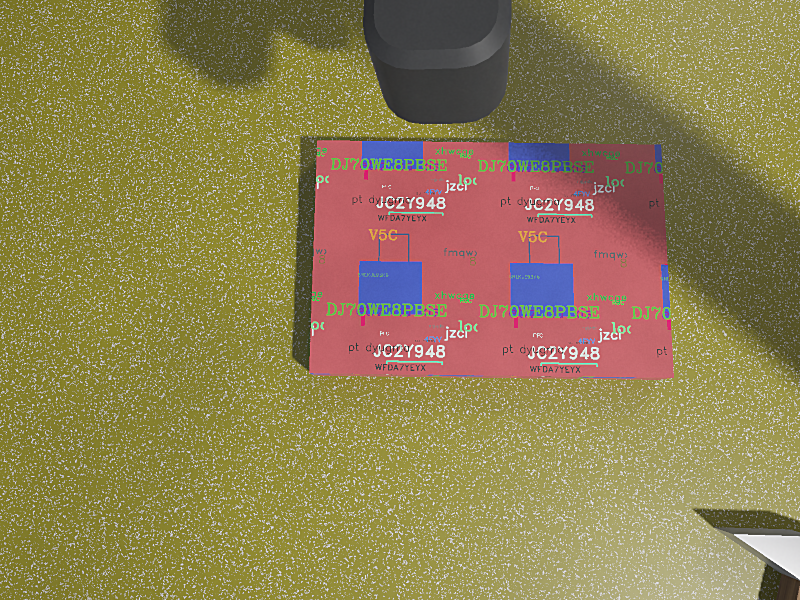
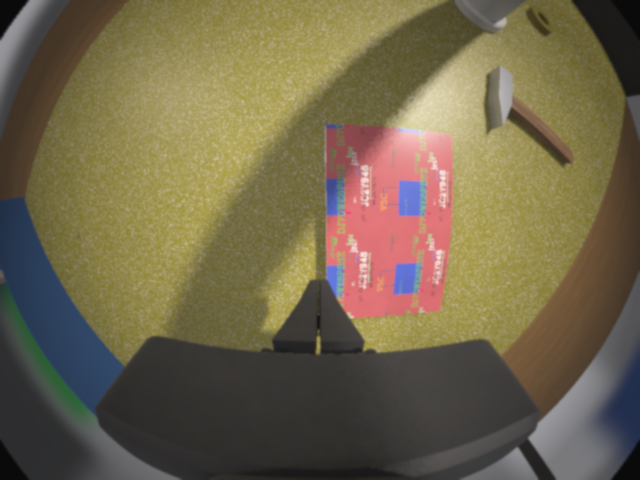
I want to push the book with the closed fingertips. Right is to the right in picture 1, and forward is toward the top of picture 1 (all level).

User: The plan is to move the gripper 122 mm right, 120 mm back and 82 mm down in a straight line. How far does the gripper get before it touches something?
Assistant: All the way
